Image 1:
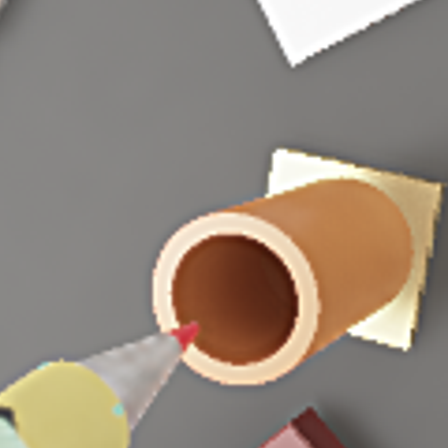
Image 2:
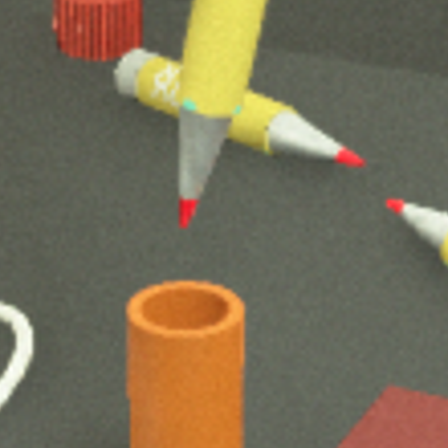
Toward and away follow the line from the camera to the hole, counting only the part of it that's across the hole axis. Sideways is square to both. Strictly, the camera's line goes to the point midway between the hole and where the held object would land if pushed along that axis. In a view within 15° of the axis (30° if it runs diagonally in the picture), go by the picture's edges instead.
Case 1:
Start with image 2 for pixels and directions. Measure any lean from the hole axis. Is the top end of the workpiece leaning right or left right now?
Right
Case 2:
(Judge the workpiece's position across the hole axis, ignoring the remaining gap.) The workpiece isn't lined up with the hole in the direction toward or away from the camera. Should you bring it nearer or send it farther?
Nearer
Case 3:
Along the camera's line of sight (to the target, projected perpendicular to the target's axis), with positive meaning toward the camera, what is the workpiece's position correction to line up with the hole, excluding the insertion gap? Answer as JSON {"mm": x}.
{"mm": 2}
